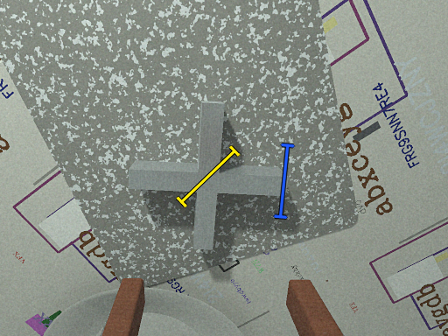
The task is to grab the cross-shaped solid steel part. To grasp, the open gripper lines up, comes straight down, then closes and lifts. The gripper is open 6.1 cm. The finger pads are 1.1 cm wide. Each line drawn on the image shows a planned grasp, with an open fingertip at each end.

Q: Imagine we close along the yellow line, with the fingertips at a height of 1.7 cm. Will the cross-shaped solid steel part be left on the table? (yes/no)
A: no
